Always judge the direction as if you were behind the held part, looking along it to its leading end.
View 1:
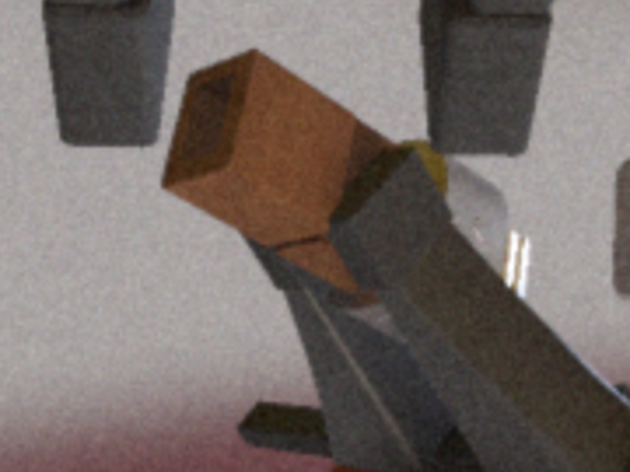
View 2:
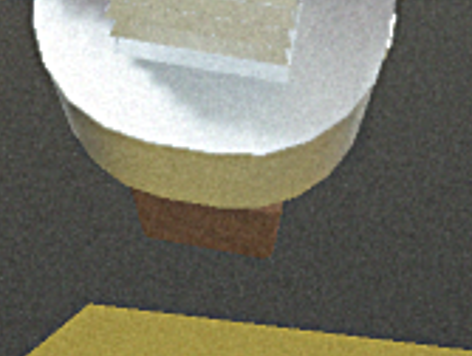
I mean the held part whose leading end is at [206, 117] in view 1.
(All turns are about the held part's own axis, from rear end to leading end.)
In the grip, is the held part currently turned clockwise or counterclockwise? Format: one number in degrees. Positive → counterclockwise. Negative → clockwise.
-9
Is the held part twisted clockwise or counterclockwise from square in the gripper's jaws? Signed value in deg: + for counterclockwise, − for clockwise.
-9
